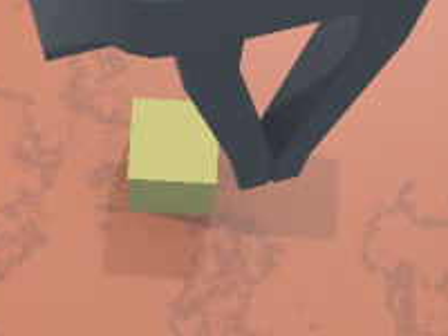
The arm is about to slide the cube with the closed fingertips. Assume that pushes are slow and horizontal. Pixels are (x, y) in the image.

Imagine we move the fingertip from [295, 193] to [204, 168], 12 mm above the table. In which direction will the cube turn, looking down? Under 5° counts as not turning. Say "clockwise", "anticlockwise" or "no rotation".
no rotation
